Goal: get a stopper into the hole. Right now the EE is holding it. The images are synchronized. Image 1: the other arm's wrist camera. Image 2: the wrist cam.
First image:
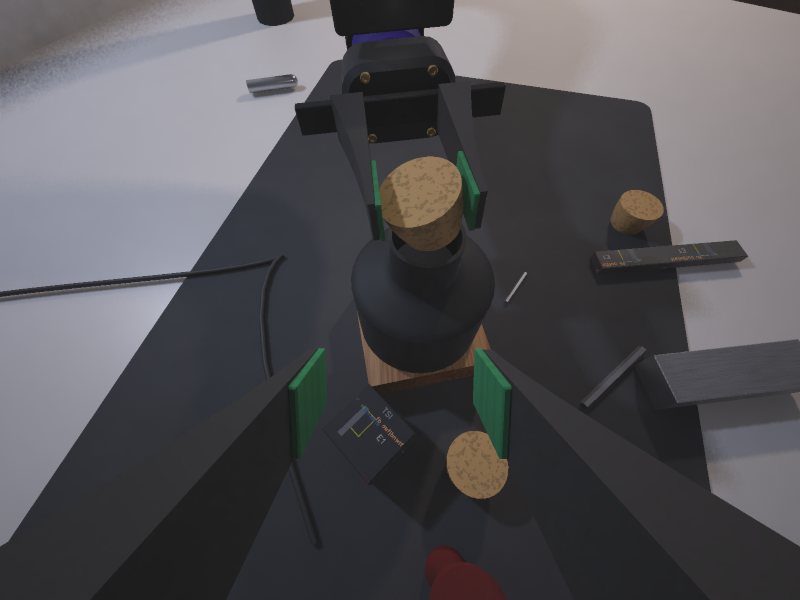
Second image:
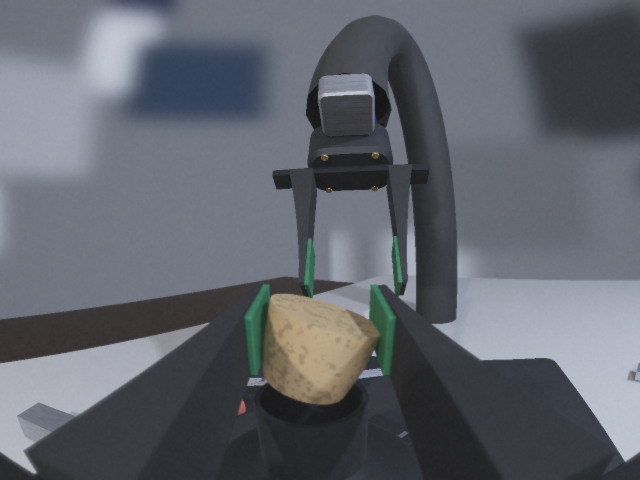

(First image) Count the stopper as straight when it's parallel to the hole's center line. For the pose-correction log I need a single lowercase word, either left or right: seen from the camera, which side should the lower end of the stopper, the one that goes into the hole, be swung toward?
left
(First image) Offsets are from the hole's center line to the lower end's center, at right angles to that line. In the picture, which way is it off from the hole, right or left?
right
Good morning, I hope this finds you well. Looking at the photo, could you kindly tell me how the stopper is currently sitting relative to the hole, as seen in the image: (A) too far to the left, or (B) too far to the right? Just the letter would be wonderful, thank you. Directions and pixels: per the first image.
B
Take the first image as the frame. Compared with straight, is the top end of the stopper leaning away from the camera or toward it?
Toward
